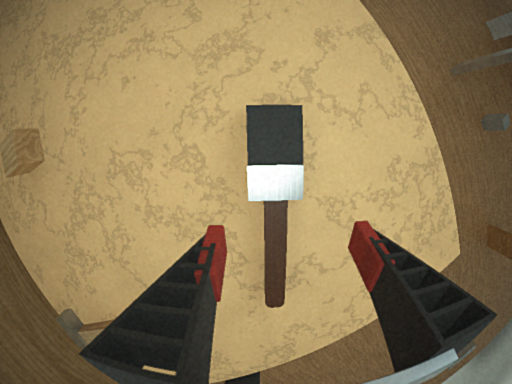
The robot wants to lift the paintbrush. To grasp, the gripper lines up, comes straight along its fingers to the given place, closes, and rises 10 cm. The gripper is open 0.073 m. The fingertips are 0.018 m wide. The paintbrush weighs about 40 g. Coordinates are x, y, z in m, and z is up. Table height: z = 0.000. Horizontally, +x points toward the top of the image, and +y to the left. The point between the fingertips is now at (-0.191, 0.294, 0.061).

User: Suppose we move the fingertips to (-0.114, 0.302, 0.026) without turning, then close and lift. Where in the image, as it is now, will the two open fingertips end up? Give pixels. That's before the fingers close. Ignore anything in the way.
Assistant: (217, 107) and (325, 107)

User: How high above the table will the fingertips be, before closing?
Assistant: 0.026 m

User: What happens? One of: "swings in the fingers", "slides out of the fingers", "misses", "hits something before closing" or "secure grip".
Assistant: misses

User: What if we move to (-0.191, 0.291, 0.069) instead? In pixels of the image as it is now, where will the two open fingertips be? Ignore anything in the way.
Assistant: (228, 246) and (359, 240)

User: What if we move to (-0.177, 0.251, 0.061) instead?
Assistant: (302, 215) and (410, 209)
